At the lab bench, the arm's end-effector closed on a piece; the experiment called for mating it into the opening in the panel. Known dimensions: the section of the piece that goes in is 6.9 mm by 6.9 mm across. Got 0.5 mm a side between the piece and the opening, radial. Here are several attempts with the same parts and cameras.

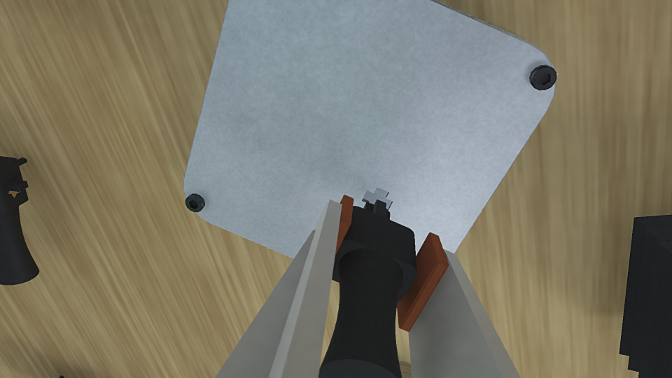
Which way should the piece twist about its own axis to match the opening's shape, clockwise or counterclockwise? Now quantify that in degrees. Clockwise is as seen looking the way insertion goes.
Counterclockwise, 1°
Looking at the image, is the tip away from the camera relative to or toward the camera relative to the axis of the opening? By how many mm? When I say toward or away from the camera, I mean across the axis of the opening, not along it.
0 mm
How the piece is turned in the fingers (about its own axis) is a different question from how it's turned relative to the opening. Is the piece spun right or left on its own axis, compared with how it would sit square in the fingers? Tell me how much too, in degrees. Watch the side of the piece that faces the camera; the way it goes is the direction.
0°
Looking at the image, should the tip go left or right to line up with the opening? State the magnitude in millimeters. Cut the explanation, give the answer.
0 mm
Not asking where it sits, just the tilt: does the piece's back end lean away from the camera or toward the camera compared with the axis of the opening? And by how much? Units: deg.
Away, 2°
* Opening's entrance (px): (377, 201)

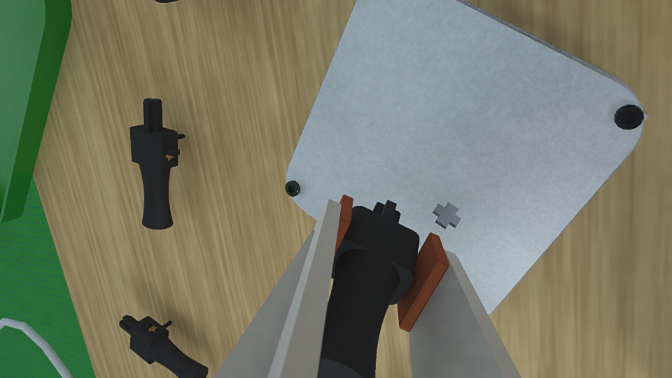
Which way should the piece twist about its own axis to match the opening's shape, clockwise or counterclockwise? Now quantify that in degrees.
Clockwise, 1°
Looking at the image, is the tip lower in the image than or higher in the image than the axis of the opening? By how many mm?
Higher, 6 mm
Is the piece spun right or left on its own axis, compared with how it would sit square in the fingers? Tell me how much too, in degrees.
Left, 1°
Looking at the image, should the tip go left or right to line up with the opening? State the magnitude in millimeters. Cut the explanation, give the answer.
Right, 11 mm
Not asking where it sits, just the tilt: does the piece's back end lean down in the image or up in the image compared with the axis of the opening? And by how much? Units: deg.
Down, 10°
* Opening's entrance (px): (446, 215)

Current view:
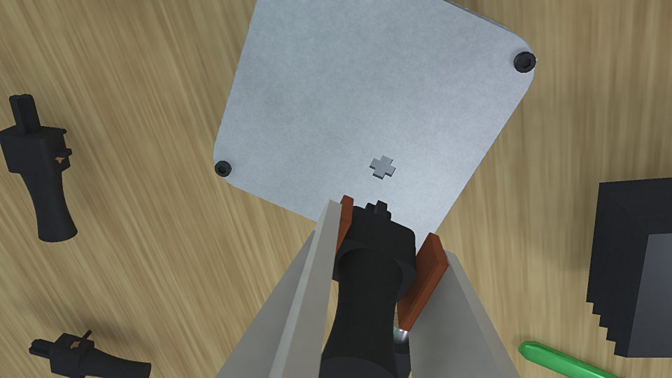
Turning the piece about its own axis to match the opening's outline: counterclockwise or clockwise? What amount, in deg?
0°
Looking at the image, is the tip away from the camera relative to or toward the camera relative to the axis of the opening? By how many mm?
0 mm
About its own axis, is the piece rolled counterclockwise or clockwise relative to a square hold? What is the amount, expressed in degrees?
0°
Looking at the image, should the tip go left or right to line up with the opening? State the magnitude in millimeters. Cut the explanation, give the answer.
0 mm
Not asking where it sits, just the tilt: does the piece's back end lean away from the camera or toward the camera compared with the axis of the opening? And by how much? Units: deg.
0°
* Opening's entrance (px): (382, 167)
